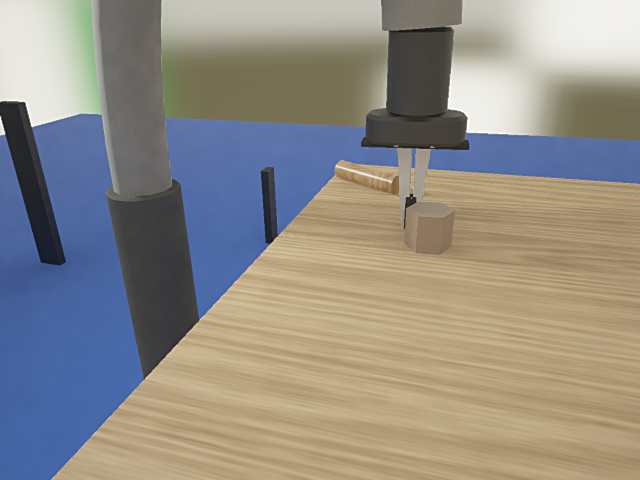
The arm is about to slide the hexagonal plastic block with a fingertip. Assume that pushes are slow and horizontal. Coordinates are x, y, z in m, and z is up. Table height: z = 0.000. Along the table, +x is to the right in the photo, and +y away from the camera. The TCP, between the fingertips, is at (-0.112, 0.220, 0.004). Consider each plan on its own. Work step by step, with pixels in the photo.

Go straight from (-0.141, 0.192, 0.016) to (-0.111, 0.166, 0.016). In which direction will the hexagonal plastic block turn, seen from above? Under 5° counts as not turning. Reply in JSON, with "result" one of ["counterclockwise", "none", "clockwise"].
Center of mass: (428, 227)
Path: (385, 229) to (419, 239)
Looking along the push, its line passes 0.022 m right of the center of mass.
Pushing on the right turns it counterclockwise.
Answer: {"result": "counterclockwise"}

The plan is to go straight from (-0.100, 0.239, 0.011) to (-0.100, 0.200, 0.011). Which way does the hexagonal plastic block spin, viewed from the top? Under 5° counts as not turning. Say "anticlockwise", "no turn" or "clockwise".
Center of mass: (428, 227)
Path: (417, 214) to (424, 229)
Looking along the push, its line passes 0.001 m right of the center of mass.
That leaves almost no lever to turn it.
Answer: no turn
